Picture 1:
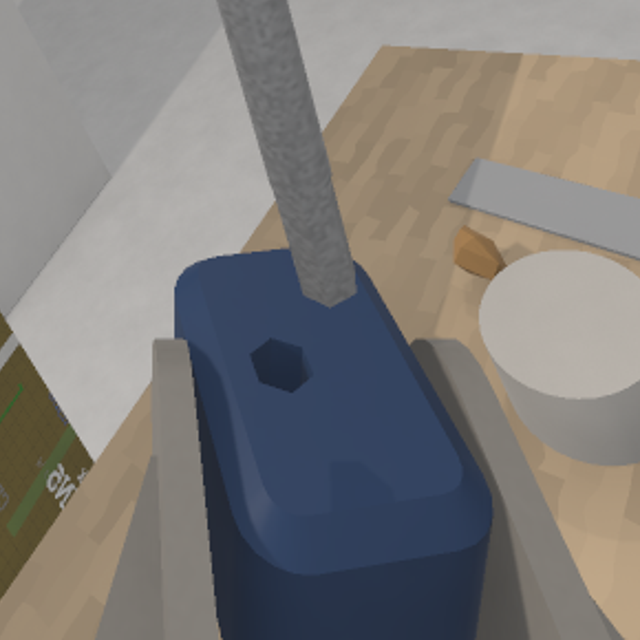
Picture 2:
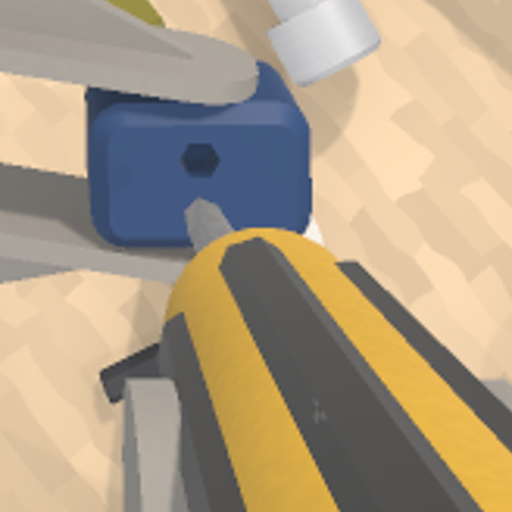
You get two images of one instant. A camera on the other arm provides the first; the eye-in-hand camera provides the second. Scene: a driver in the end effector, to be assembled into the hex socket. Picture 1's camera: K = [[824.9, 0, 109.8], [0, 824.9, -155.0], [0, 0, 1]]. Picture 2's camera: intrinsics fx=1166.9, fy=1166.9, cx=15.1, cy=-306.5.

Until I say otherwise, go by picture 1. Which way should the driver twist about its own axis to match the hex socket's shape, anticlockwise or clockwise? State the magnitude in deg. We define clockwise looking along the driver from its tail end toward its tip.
21° anticlockwise
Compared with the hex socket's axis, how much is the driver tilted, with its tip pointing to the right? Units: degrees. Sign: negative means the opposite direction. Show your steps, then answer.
Tip at (329, 283)
20 mm back along its center line: (266, 53)
If it were straight, that would be at (346, 30)
The difference has a component of 77.7 px to the left
At about 16.03 px/mm, that's 77.7 / 16.03 = 4.8 mm
Its tail end leans asin(4.8 / 20) = 14° that way, so its tip points to the right
So: 14
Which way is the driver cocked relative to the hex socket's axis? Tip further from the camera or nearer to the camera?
further
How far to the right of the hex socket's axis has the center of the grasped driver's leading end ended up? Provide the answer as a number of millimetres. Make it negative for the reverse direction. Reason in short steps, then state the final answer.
Tip at (329, 283), hex socket at (281, 364)
Gap along the axis ≈ 7.6 mm
Pushed straight in, it lands at (324, 368)
Its miss has a component of 43.8 px to the right
Scale that way ≈ 14.13 px/mm
Offset = 43.8 / 14.13 = 3.1 mm
So: 3.1
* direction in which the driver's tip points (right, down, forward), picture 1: [0.29, 0.90, 0.32]
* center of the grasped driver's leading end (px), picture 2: (202, 217)
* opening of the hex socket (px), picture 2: (200, 160)
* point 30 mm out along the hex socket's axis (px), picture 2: (247, 304)
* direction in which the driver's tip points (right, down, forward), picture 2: [0.05, 0.25, 0.97]
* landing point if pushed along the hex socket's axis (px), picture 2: (192, 186)
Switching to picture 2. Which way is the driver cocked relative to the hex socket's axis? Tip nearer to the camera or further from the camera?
further
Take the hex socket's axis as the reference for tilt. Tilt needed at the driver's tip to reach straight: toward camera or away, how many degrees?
Toward, 16°
